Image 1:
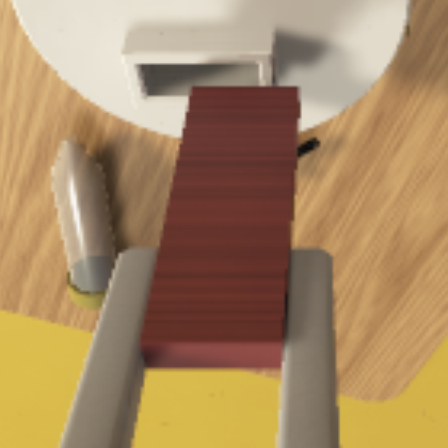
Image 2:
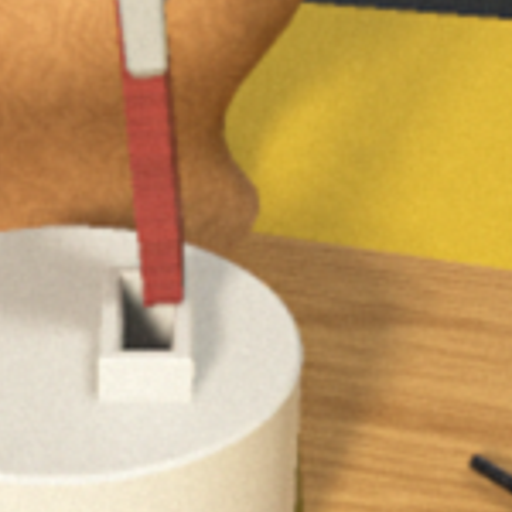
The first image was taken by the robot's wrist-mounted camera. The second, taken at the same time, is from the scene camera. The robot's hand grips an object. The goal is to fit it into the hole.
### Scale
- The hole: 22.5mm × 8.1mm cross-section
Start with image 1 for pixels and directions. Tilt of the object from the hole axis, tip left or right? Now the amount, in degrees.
right, 1°

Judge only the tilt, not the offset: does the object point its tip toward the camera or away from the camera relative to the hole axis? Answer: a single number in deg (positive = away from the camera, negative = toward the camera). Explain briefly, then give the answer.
Tip at (246, 98)
50 mm back along its center line: (221, 290)
If it were straight, that would be at (226, 308)
The difference has a component of 16.9 px toward the camera
At about 3.76 px/mm, that's 16.9 / 3.76 = 4.5 mm
Its tail end leans asin(4.5 / 50) = 5° that way, so its tip points away from the camera
Answer: 5

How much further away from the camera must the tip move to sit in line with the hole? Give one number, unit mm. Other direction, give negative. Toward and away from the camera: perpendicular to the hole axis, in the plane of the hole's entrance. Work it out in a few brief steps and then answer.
Image 1: tip at (246, 98), hole at (201, 82)
Image 2: tip at (165, 272), hole at (147, 310)
Let g be the gap along the axis, d the offset away from image 1's camera, and s the offset to the right in image 1
s ≈ 8.9 mm
In image 1 it looks 1.6 mm out along the axis: 0.66 g + 0.75 d - 0.03 s = 1.6
In image 2 it looks 6.0 mm out along the axis: 0.86 g - 0.11 d + 0.5 s = 6.0
Solving: g = 1.9 mm, d = 0.8 mm
Answer: -0.8
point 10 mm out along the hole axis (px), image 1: (196, 117)
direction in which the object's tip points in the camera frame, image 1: [0.00, -0.69, 0.72]
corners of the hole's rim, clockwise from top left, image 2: (123, 273), (174, 274), (173, 349), (119, 349)
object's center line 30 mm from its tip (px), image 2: (149, 101)
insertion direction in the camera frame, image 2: [-0.05, 0.91, 0.42]
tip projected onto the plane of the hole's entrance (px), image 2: (164, 282)
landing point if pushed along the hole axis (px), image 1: (247, 91)

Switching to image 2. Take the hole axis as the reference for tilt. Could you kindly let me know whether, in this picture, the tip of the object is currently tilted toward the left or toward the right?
The tip is tilted toward the right.

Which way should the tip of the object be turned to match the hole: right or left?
Left
